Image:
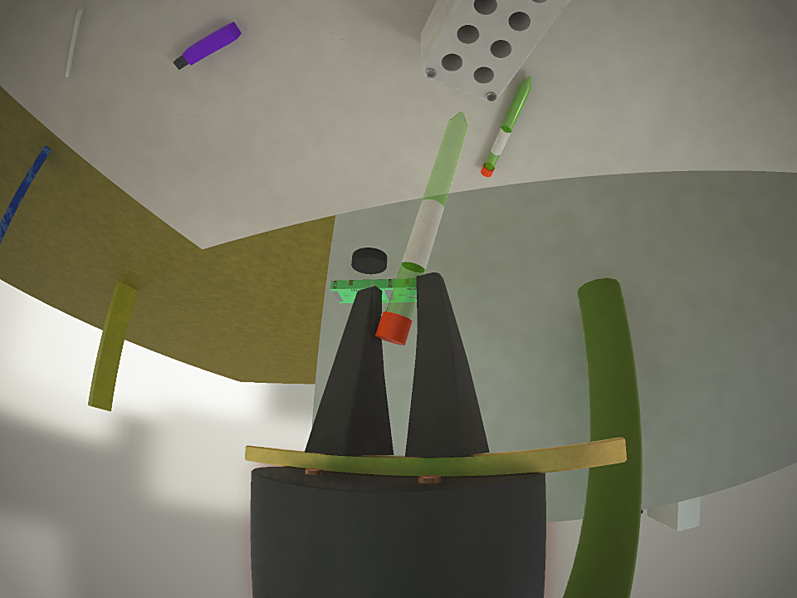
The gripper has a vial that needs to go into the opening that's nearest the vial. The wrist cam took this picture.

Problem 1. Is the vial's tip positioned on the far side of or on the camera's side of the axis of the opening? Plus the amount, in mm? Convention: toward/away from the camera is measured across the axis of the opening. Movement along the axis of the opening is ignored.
2.8 mm to the far side

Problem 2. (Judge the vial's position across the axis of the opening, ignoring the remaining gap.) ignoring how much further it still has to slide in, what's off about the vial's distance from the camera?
it's too far

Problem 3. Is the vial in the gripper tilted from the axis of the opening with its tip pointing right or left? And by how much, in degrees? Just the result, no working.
17 degrees right

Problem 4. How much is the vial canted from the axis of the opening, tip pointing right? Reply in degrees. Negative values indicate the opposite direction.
17

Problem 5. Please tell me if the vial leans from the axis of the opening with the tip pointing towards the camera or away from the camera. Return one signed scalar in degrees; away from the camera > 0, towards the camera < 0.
-5
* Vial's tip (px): (461, 113)
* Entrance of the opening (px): (452, 62)
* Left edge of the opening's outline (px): (441, 63)
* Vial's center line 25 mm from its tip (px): (448, 154)
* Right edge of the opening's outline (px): (462, 61)
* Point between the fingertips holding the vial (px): (398, 283)
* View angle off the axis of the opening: 28 degrees
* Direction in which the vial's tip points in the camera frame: [0.30, -0.93, 0.23]
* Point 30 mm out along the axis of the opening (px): (457, 91)
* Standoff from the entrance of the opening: 44.3 mm
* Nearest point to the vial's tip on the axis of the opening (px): (460, 108)
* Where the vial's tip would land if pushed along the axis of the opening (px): (453, 66)
